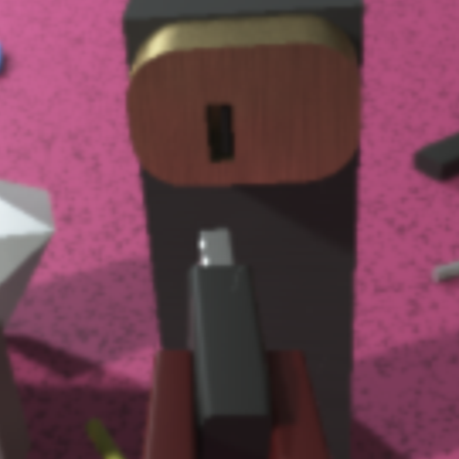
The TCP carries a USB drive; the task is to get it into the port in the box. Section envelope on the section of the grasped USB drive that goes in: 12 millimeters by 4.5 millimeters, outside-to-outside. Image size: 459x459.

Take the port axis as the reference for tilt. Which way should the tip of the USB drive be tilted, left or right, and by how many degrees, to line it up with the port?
Right, 7 degrees
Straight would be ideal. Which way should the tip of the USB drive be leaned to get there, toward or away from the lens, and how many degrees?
Away from the lens, 2°
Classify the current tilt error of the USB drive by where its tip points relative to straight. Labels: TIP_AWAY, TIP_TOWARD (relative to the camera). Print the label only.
TIP_TOWARD
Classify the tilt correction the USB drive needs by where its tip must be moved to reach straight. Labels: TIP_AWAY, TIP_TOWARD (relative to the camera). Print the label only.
TIP_AWAY
